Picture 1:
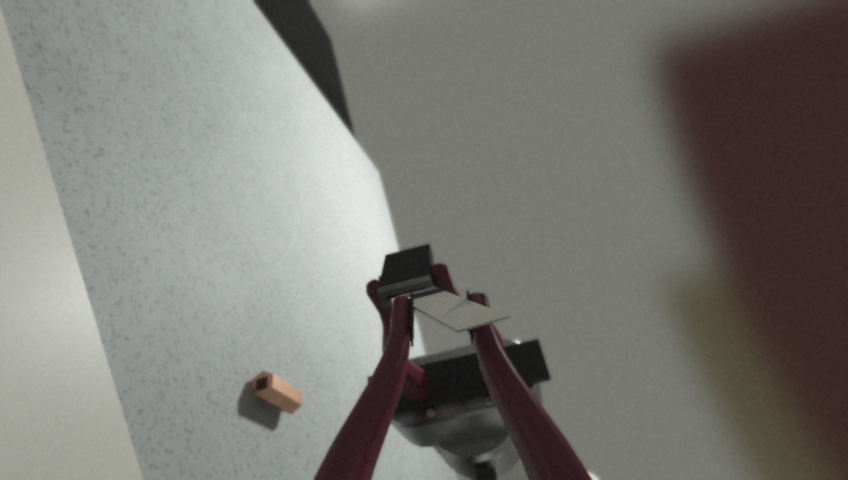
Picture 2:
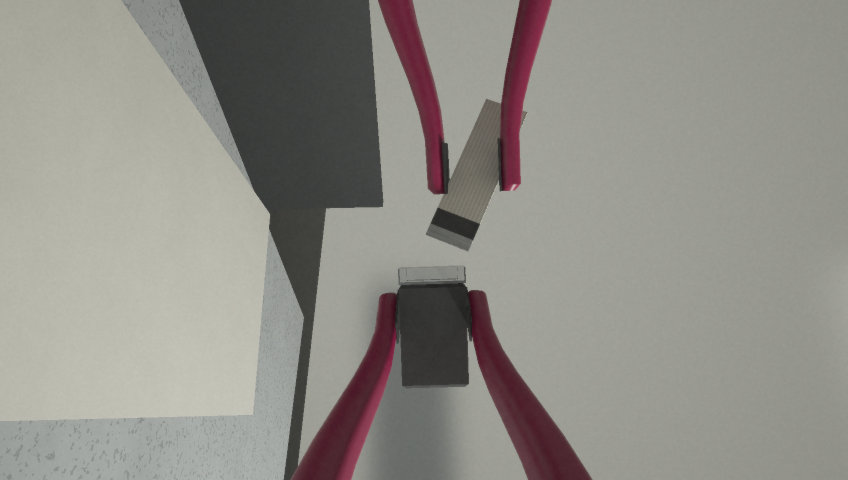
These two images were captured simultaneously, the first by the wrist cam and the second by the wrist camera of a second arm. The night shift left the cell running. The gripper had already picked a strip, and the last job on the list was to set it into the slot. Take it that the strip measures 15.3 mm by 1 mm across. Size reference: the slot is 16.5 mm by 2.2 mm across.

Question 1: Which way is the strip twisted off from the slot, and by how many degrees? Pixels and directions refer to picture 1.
Clockwise, 9°
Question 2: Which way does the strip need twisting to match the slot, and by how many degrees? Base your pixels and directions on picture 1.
Counterclockwise, 9°
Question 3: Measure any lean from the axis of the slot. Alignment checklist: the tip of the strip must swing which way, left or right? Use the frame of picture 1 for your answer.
right
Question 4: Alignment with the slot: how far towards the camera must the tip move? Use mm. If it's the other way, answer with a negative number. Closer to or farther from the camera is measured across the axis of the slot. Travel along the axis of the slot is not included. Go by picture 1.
-5.4
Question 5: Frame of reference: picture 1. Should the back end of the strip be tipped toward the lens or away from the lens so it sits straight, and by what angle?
Away from the lens, 21°
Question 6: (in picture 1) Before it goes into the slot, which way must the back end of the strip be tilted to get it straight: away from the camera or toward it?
The back end must be tilted 21° away from the camera.
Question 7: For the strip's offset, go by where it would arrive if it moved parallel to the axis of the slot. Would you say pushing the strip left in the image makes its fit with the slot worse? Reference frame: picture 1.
No
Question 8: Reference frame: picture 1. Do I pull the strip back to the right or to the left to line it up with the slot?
left
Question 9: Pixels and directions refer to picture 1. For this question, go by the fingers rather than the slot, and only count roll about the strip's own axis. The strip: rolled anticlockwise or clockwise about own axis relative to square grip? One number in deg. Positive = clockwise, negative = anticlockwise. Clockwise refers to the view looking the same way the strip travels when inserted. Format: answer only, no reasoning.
-7
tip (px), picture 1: (415, 292)
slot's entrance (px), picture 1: (405, 294)
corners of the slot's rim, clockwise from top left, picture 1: (384, 297), (425, 287), (427, 292), (386, 302)
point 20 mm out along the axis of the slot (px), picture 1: (403, 323)
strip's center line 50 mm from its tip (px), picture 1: (478, 321)
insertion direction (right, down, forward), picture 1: [0.01, -0.38, 0.93]
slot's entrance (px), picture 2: (431, 267)
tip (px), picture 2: (446, 243)
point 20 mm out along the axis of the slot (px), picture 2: (429, 204)
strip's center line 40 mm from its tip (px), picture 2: (492, 138)
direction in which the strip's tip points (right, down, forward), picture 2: [-0.40, 0.90, -0.17]
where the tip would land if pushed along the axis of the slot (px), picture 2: (447, 265)
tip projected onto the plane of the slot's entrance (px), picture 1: (416, 283)
